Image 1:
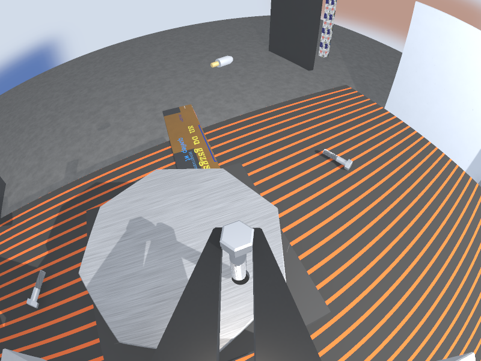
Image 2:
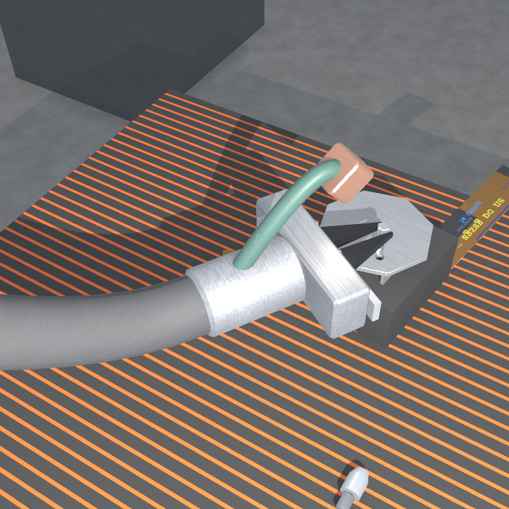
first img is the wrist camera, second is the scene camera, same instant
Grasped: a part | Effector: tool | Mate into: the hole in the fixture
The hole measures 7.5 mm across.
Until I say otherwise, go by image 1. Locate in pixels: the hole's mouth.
(240, 276)

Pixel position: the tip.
(238, 274)

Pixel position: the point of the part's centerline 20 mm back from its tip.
(237, 252)

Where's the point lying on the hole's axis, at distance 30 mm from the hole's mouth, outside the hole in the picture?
(240, 242)

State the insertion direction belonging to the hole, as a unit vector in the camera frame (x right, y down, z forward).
[0.00, 0.67, 0.74]

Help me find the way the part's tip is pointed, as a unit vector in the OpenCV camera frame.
[0.01, 0.68, 0.74]

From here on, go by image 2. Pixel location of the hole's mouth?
(379, 256)

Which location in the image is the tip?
(379, 253)

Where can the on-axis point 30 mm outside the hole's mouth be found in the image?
(383, 231)

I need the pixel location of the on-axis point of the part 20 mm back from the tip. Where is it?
(382, 236)

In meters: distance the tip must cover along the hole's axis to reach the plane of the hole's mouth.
0.004 m

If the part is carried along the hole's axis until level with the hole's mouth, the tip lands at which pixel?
(378, 256)

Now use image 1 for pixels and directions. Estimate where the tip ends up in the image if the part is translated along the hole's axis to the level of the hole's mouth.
(238, 277)

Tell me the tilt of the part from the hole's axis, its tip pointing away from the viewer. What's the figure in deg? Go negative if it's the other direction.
-1

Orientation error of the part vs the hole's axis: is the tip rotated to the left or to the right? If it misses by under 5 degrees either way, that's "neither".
neither

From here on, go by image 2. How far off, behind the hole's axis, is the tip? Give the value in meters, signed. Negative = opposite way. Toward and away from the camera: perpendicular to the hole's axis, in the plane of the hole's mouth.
0.000
